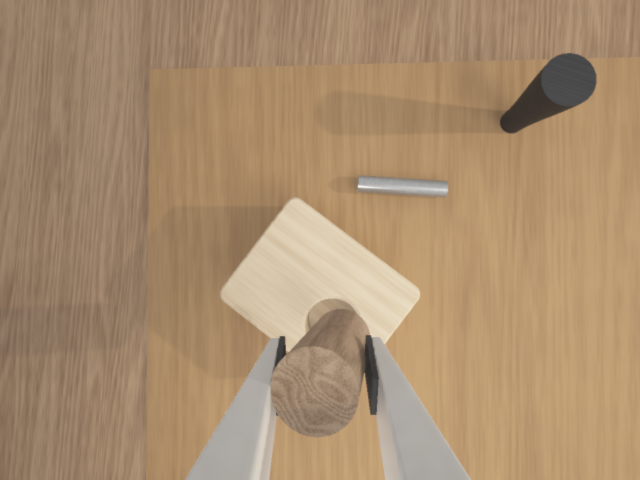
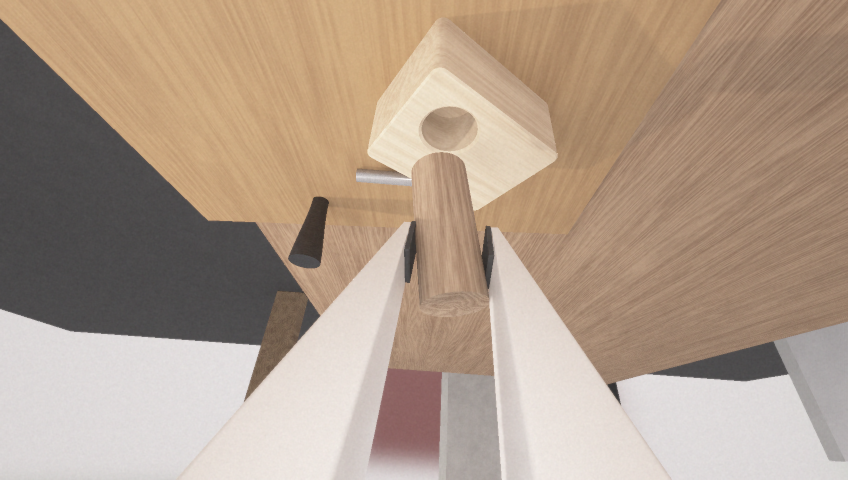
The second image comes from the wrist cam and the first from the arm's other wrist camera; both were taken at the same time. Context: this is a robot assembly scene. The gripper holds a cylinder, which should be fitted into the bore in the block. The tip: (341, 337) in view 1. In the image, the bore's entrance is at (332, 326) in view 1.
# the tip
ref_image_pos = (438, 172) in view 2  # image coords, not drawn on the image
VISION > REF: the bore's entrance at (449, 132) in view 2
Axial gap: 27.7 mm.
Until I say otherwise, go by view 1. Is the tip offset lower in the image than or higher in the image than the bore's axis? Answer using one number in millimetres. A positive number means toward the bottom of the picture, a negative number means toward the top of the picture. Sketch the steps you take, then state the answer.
Tip at (341, 337), bore at (332, 326)
Gap along the axis ≈ 27.7 mm
Pushed straight in, it lands at (341, 325)
Its miss has a component of 0.5 px toward the top of the picture
Scale that way ≈ 1.9 px/mm
Offset = 0.5 / 1.9 = 0.3 mm
Answer: -0.3
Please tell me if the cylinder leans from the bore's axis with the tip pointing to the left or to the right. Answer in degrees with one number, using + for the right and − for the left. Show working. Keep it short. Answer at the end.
Tip at (341, 337)
50 mm back along its center line: (323, 372)
If it were straight, that would be at (343, 370)
The difference has a component of 19.4 px to the left
At about 3.01 px/mm, that's 19.4 / 3.01 = 6.4 mm
Its tail end leans asin(6.4 / 50) = 7° that way, so its tip points to the right
Answer: +7
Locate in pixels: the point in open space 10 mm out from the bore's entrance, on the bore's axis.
(332, 330)
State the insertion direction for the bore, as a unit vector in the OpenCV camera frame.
[0.05, 0.03, 1.00]
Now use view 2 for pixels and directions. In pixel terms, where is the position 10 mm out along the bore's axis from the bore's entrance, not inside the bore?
(449, 146)
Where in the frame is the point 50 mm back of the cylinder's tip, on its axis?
(449, 264)
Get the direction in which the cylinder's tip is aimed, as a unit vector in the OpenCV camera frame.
[-0.07, -0.85, 0.53]
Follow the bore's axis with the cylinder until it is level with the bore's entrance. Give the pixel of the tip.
(440, 132)
